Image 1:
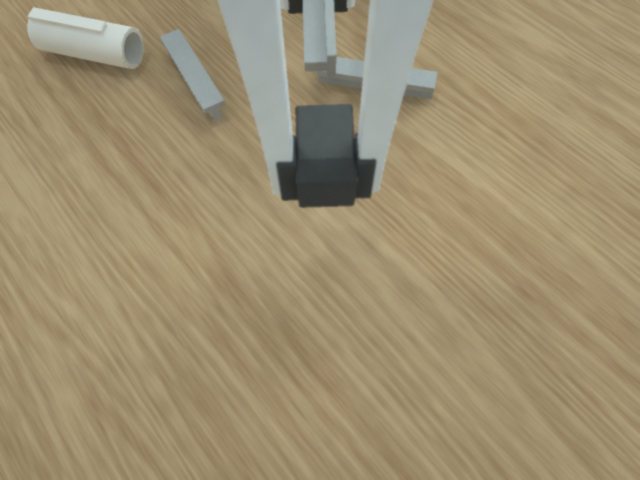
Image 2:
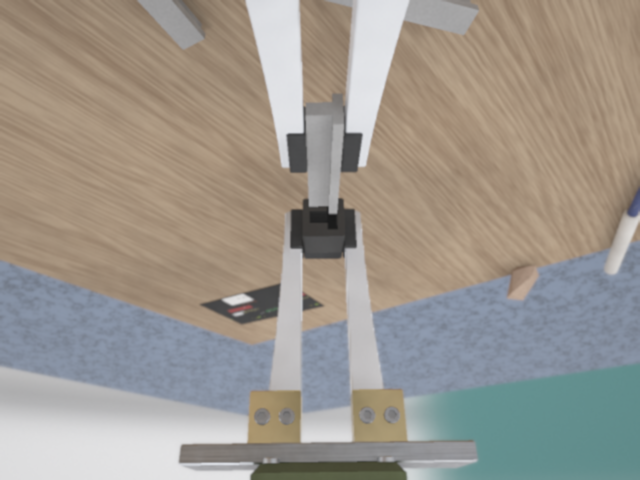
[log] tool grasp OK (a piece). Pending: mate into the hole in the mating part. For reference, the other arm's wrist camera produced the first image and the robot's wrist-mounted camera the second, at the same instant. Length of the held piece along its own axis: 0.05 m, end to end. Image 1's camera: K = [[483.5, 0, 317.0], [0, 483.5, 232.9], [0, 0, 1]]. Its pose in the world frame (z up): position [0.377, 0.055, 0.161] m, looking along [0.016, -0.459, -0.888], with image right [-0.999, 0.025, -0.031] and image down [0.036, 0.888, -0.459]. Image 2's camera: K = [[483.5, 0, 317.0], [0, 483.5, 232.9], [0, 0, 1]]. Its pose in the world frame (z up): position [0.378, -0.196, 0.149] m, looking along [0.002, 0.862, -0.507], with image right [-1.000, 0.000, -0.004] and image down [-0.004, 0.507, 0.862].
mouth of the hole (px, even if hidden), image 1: (323, 121)
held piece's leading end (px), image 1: (320, 66)
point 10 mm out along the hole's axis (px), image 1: (322, 92)
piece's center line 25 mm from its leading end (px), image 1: (317, 2)
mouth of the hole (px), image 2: (323, 216)
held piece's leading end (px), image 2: (322, 200)
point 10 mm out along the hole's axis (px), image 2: (323, 204)
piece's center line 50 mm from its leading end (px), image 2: (324, 109)
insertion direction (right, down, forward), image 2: [0.00, 0.40, 0.92]
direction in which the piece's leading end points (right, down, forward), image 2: [0.00, 0.40, 0.92]
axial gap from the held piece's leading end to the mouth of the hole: 18 mm
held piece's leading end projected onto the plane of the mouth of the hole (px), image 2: (322, 222)
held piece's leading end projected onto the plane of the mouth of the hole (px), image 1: (322, 116)
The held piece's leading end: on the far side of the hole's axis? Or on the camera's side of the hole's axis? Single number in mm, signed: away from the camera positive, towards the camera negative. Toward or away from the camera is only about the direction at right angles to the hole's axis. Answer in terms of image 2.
-2
